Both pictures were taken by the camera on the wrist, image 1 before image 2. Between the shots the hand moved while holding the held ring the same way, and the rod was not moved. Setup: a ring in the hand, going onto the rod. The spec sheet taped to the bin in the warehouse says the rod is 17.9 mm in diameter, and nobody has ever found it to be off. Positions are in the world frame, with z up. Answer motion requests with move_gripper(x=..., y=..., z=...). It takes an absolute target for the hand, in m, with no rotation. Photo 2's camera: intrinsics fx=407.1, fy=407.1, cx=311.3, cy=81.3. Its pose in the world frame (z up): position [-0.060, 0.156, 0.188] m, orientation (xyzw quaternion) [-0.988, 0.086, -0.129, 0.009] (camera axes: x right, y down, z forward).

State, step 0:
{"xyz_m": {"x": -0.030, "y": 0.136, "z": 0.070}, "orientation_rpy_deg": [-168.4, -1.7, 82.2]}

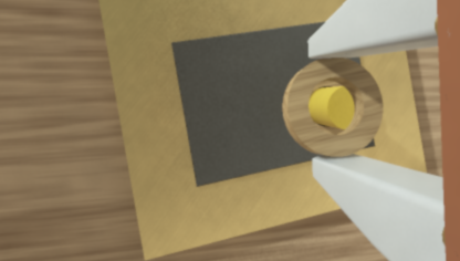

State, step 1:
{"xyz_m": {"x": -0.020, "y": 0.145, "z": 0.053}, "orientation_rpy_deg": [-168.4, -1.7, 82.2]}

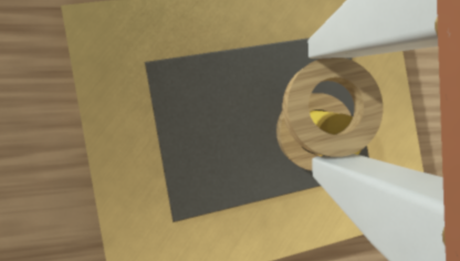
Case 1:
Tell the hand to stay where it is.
move_gripper(x=-0.020, y=0.145, z=0.053)

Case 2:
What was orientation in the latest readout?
[-168.4, -1.7, 82.2]

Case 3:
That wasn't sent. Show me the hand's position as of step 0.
{"x": -0.030, "y": 0.136, "z": 0.070}
